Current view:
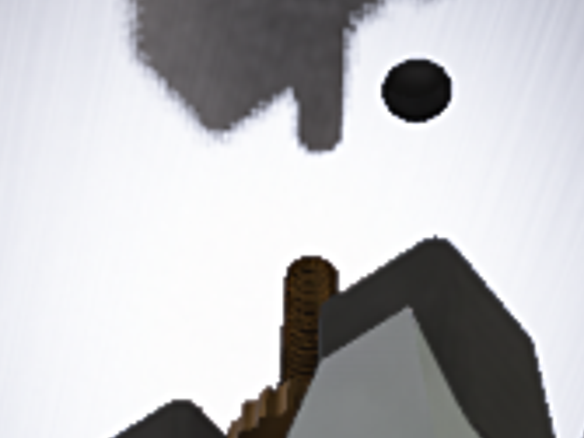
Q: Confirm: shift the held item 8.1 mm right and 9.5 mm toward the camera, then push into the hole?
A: Yes. It's already straight, so go ahead.
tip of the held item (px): [311, 276]
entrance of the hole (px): [417, 90]
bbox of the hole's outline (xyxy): [381, 57, 453, 123]
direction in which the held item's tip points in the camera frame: [0.00, -0.42, 0.91]
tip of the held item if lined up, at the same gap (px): [424, 149]
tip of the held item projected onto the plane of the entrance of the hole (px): [313, 210]
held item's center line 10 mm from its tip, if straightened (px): [309, 361]
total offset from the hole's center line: 12.5 mm
